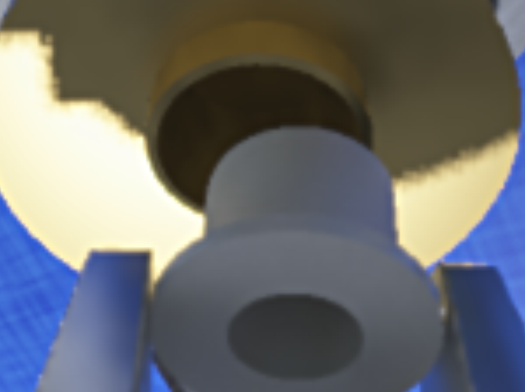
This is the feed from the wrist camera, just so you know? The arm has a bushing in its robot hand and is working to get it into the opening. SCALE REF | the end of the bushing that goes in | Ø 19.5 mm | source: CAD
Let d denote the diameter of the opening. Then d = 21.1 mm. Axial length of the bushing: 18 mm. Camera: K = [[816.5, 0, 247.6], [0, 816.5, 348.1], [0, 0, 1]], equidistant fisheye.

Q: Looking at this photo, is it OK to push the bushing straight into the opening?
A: No. Tilt the bushing's back end 4° to the right and 3° away from the viewer, pivoting on its leading end. Move the bushing 4.2 mm to the left and 4.8 mm toward the viewer. Then slide it straight in.
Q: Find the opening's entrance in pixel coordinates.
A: [258, 148]
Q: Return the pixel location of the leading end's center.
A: [301, 202]
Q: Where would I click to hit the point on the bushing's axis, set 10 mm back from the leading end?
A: [298, 272]
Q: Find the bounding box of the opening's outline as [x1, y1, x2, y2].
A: [156, 64, 361, 220]
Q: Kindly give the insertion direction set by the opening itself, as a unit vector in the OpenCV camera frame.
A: [0.00, -0.81, 0.59]
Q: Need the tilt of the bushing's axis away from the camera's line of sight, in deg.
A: 41
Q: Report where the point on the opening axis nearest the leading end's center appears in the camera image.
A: [259, 170]
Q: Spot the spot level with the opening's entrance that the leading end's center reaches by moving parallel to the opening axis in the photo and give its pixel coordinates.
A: [300, 180]
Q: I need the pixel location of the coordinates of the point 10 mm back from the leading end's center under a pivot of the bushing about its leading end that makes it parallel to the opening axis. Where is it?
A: [306, 275]
